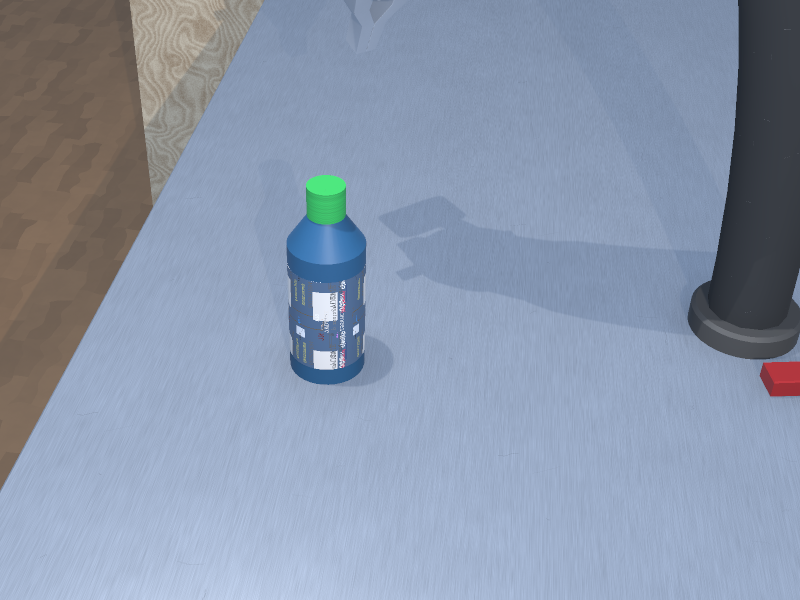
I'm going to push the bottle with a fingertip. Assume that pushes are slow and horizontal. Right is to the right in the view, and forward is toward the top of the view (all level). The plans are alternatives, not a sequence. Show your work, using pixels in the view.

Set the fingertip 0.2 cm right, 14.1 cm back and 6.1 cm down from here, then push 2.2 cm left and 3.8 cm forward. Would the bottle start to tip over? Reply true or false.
Center of mass: (326, 292)
Path: (357, 210) to (328, 182)
The push is 14.9 cm up, and the edge of the base is 2.9 cm past the center of mass.
Tipping takes table friction over about 0.2, and most tables have more.
Answer: true

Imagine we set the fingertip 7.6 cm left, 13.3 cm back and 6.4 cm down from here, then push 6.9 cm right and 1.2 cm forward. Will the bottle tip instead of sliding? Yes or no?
Center of mass: (326, 292)
Path: (245, 204) to (344, 198)
The push is 14.7 cm up, and the edge of the base is 2.9 cm past the center of mass.
Tipping takes table friction over about 0.2, and most tables have more.
Answer: Yes

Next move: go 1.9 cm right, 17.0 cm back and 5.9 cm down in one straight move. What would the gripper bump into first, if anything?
Path of the gripper's tip: (360, 44) to (381, 232)
Height above the table: 21.1 cm to 15.1 cm
Nothing is in the way.
Answer: Nothing

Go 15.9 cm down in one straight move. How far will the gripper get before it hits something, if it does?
Path of the gripper's tip: (360, 44) to (358, 220)
Height above the table: 21.1 cm to 5.2 cm
Nothing is in the way.
Answer: All the way
